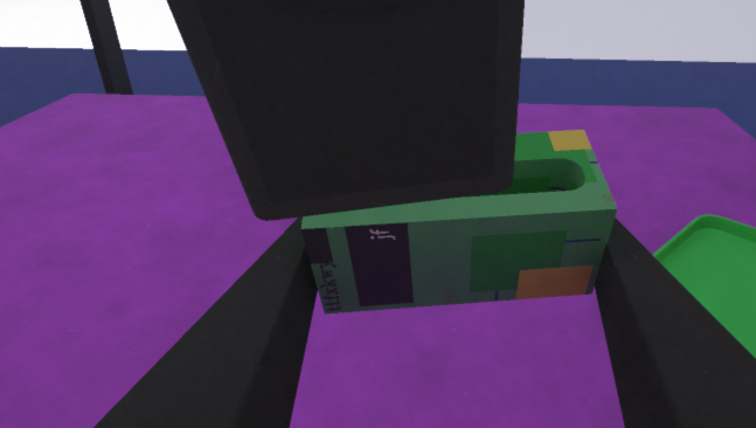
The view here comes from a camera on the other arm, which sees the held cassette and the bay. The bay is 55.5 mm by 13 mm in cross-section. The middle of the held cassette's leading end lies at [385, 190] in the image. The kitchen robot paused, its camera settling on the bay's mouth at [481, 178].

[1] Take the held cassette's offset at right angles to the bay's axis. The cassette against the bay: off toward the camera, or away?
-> toward the camera
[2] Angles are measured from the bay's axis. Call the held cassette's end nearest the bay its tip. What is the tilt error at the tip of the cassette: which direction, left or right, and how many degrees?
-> Right, 2°
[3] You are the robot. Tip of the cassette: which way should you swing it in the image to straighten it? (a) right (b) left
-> b
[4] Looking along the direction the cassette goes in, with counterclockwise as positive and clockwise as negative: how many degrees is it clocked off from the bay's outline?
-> 3°
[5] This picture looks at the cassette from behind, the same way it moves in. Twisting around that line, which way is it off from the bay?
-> Counterclockwise.
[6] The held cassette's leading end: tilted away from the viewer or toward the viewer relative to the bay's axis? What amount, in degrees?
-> away, 1°
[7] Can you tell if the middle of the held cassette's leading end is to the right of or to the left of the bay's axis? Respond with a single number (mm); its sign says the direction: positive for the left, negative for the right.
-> 22.1
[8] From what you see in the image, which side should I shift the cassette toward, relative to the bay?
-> The right
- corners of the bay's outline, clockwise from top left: [376, 168], [577, 157], [590, 189], [375, 202]
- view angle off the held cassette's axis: 47°
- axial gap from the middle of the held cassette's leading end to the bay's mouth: 21.2 mm
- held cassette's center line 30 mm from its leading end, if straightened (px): [370, 57]
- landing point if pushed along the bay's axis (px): [392, 257]
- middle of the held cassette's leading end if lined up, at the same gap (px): [484, 112]
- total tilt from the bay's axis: 2°
